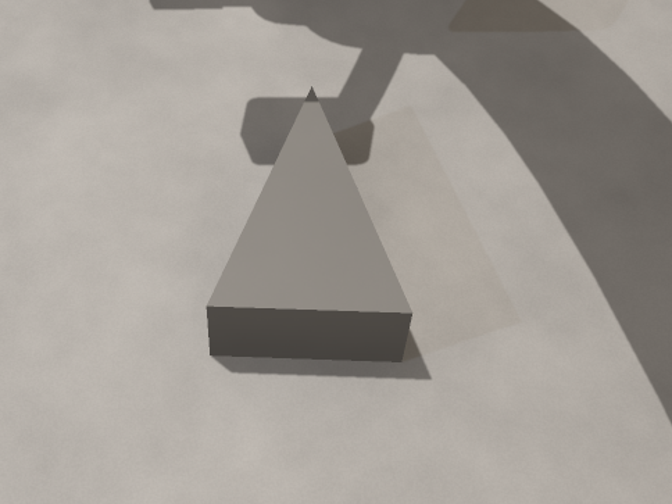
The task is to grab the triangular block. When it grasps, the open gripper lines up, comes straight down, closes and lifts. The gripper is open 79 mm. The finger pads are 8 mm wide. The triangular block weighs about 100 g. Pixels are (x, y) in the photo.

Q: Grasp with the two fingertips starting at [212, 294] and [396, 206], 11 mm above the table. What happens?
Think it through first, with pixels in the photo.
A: Way in: clear.
The fingers overlap it by 22 mm from their tips.
Width at the pads: 51 mm
Once gripped, the pads press on it about 20° from head-on.
Weight: about 100 g
Center of mass: [308, 254], 7 mm horizontally from the middle of where it's gripped
The pads can hold that.
Answer: It's held firmly, and lifts cleanly.
